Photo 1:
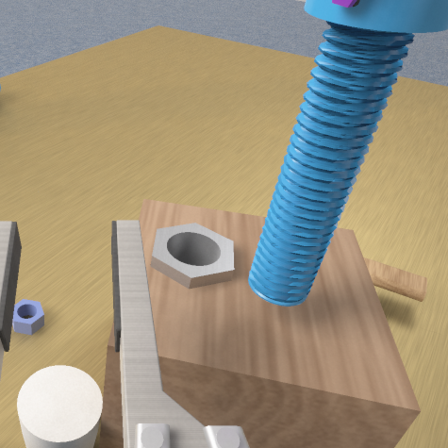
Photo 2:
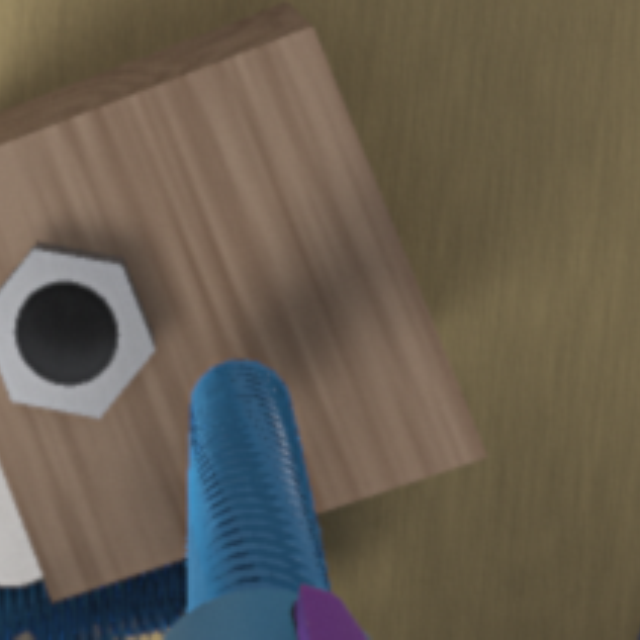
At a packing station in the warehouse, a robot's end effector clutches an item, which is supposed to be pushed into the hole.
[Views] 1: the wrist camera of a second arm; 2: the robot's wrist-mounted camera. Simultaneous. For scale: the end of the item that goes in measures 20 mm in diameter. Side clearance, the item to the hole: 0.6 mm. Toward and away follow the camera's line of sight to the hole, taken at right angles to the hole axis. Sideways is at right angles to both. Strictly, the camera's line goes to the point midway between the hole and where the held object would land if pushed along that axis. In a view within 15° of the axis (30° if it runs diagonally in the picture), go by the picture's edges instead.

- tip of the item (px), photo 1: (277, 286)
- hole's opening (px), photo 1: (193, 248)
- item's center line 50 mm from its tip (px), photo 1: (323, 156)
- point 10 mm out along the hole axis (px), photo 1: (197, 228)
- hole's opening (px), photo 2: (66, 333)
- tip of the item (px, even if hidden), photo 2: (241, 408)
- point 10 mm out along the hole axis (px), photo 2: (60, 351)
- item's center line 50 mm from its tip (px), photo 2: (254, 549)
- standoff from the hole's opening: 6.9 mm
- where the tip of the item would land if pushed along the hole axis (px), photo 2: (239, 394)
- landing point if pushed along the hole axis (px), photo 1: (272, 301)
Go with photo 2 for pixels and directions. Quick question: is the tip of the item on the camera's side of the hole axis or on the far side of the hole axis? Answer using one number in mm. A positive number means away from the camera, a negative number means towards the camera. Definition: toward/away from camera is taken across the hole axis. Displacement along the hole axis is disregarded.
+6.8
